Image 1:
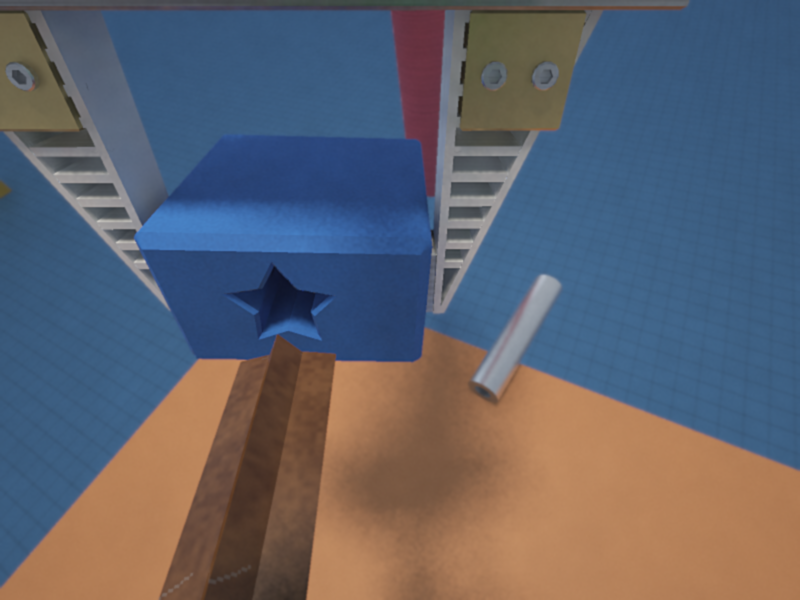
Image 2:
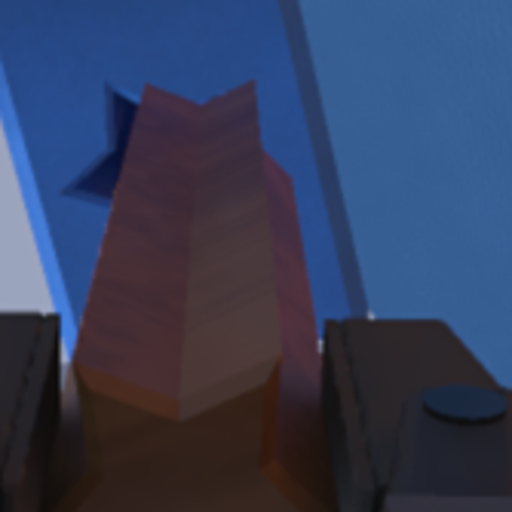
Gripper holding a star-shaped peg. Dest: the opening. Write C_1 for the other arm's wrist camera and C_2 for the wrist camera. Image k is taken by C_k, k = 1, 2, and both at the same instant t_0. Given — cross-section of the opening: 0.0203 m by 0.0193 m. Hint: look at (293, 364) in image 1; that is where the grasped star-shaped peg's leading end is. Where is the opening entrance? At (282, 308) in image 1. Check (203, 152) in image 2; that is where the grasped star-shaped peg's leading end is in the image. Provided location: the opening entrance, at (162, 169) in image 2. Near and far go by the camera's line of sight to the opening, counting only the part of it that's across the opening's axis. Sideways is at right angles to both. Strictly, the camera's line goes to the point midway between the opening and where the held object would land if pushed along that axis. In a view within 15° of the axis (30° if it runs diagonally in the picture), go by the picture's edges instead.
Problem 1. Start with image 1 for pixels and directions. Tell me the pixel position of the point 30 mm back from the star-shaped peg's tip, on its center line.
(257, 527)
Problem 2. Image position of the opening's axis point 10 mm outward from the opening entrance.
(271, 344)
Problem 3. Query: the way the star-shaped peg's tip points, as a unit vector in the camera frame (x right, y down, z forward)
[-0.03, -0.67, 0.74]
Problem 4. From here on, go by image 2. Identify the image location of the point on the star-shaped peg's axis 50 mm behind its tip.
(195, 292)
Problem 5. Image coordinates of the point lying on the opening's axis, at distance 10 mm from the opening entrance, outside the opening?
(159, 192)
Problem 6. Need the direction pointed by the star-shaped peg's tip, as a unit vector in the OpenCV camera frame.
[-0.01, -0.25, 0.97]
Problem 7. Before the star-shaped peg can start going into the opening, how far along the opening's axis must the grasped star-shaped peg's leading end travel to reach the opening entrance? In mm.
10 mm
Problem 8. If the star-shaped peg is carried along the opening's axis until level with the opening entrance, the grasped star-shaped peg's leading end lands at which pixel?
(203, 131)
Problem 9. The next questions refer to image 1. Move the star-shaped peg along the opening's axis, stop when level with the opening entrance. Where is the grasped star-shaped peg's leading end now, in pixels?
(302, 327)
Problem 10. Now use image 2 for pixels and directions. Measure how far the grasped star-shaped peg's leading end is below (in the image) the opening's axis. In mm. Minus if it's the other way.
-5
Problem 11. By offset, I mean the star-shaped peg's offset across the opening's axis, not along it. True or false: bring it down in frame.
True
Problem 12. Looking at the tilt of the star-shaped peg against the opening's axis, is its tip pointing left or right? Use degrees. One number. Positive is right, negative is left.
0
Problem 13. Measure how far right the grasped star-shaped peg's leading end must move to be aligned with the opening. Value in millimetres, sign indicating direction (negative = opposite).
-5
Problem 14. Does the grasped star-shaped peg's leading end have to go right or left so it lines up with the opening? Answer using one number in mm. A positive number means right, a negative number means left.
-5
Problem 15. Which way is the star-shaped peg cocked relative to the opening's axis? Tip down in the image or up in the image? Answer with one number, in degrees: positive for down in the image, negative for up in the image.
1
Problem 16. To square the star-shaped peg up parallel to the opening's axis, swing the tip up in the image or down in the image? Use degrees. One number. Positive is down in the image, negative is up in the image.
-1
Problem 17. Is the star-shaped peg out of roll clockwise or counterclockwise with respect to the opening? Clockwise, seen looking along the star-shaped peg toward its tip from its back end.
Counterclockwise
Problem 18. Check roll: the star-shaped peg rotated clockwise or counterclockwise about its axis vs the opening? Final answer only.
Counterclockwise
